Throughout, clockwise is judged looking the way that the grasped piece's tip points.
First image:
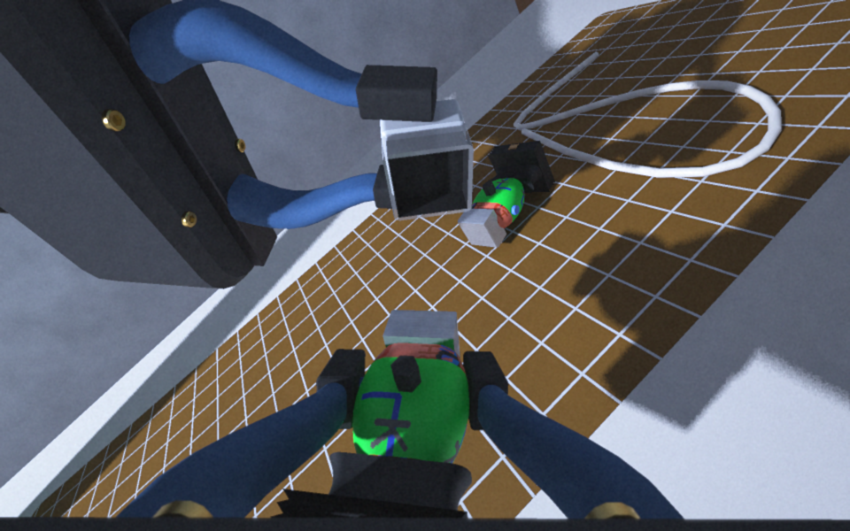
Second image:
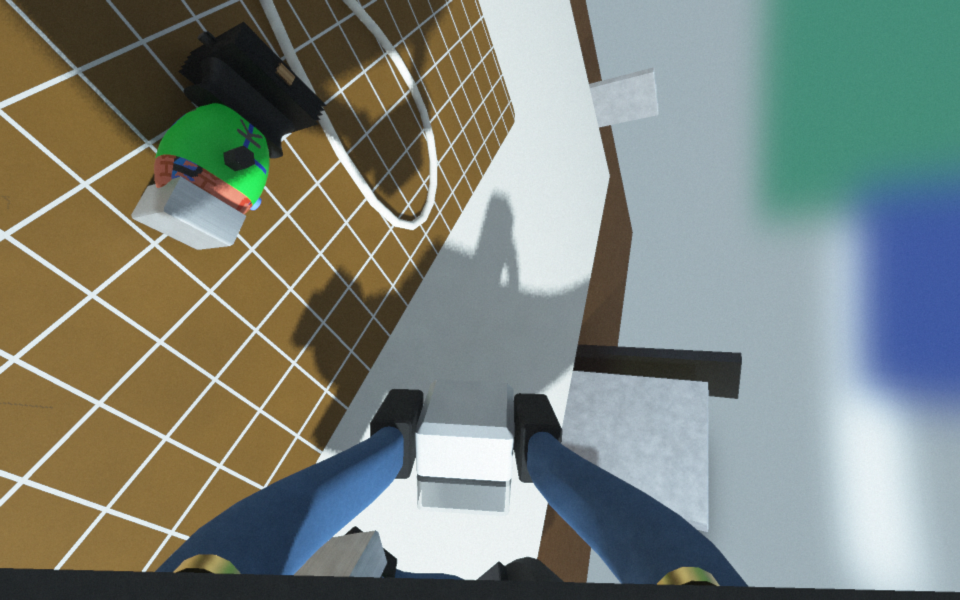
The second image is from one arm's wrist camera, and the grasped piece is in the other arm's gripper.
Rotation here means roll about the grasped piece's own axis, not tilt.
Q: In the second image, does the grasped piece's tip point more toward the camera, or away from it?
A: toward
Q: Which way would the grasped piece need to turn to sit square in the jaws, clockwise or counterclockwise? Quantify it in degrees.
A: 8° clockwise
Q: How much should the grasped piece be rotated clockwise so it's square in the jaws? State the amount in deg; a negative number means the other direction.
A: +8
